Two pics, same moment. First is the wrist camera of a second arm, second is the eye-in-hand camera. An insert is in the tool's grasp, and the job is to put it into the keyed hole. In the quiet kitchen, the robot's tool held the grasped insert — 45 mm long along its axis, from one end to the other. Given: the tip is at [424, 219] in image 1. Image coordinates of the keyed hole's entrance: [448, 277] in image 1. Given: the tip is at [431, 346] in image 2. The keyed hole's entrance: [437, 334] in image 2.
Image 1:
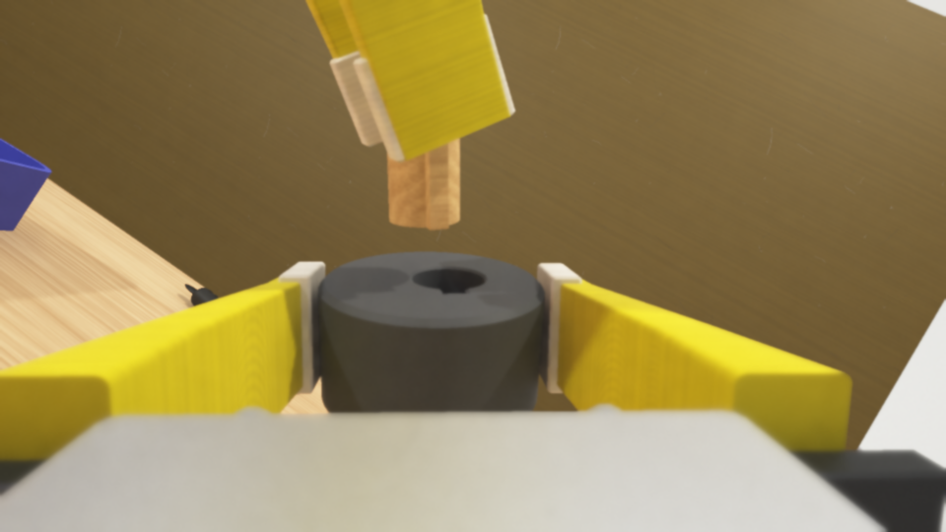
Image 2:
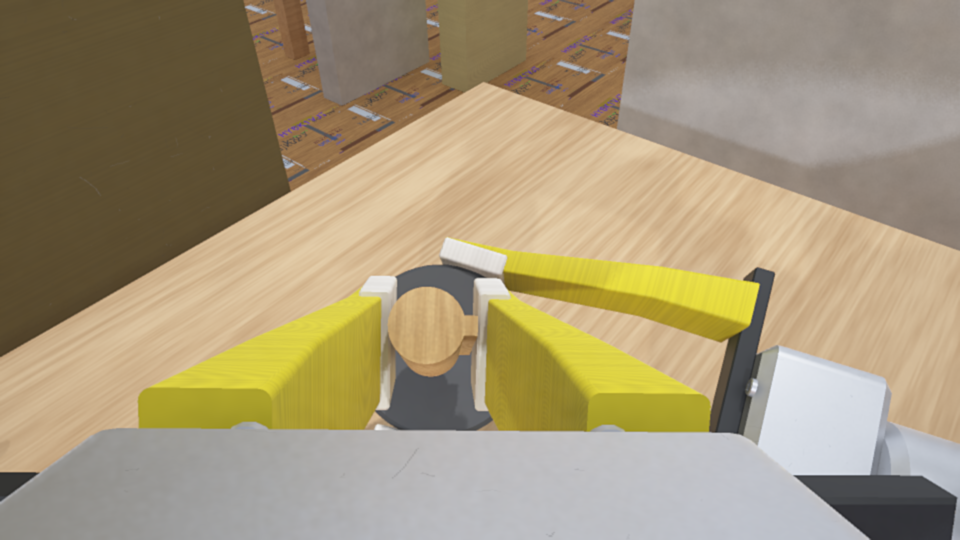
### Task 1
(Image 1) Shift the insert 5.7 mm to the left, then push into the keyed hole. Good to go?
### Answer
No. That move goes the wrong way. Tilt the insert's rear end 2° to the right, pivoting on its tip. Roll it 12° clockwise, as seen from its rear end. Shift the insert 5.7 mm to the right. Then push it straight in.
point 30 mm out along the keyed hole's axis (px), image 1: [452, 145]
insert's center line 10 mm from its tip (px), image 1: [423, 174]
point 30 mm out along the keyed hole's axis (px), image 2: [437, 315]
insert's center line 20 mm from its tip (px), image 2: [429, 338]
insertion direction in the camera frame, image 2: [-0.07, 0.25, 0.97]
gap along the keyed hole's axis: 13.5 mm
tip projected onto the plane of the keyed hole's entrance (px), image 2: [431, 353]
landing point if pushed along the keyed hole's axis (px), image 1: [423, 277]
